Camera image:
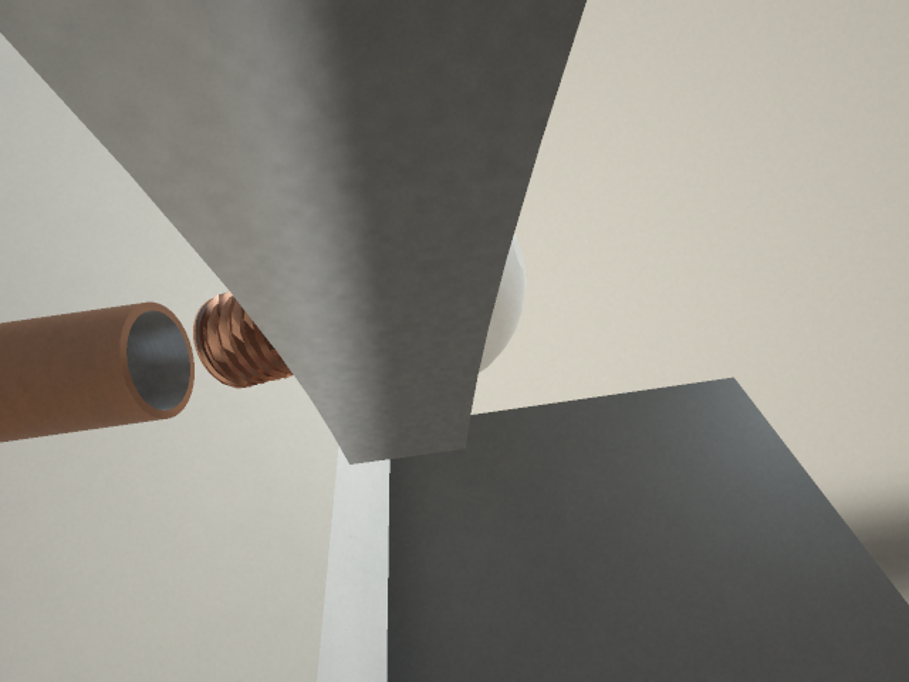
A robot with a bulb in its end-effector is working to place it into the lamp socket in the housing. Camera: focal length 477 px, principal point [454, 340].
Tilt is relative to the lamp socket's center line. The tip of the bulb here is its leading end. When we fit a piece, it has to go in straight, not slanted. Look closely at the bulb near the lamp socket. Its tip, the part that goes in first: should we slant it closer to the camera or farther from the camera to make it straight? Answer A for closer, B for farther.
A
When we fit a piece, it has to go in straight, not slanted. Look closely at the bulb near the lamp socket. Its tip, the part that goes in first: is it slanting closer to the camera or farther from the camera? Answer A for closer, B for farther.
B
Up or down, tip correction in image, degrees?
Up 7°
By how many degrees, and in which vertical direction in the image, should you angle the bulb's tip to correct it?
7° up
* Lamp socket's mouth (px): [161, 360]
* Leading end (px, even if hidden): [232, 342]
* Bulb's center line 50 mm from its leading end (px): [504, 257]
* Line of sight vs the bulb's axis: 45°
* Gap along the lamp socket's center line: 12.7 mm
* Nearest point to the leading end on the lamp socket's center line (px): [234, 349]
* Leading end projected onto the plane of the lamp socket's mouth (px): [160, 352]
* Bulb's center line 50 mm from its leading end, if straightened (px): [517, 301]
